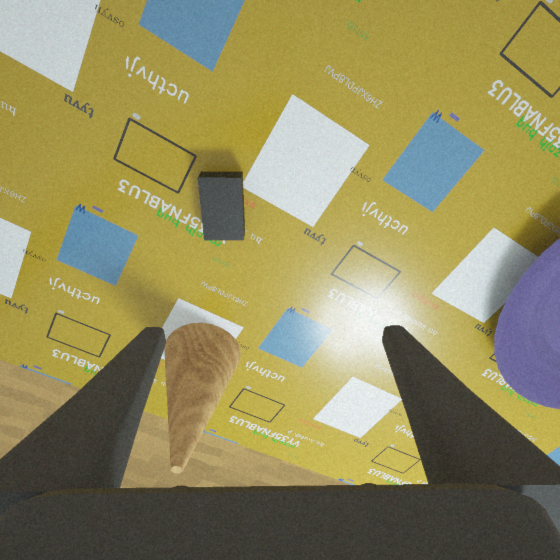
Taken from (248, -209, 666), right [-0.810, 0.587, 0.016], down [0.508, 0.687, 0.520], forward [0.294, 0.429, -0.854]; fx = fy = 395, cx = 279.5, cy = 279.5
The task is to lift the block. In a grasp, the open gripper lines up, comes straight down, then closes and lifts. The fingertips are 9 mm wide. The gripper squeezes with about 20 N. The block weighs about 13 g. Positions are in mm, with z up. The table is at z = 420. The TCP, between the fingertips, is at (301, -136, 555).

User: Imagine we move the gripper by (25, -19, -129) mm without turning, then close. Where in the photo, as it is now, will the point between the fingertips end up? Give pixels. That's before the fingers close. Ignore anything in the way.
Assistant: (224, 205)

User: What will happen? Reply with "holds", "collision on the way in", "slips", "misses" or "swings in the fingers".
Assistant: holds

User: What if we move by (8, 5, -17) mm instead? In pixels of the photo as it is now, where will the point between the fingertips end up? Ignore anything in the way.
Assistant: (264, 324)

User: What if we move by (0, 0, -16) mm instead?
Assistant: (274, 309)

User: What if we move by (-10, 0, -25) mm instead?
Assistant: (294, 283)

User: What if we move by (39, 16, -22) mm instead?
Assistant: (226, 366)
